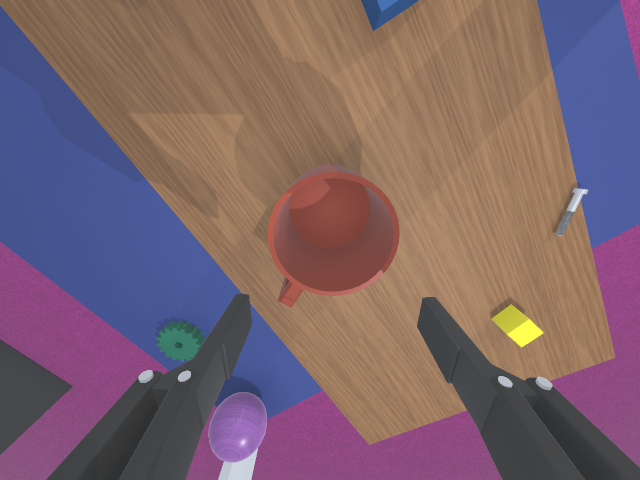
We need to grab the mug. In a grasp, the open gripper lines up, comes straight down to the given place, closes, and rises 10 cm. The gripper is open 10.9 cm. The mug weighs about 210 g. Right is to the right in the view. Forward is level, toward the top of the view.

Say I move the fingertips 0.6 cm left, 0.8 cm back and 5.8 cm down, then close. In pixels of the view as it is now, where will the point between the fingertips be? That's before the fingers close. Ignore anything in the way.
(324, 277)

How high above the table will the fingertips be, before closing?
3.6 cm

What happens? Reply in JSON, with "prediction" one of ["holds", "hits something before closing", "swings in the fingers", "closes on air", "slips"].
{"prediction": "holds"}
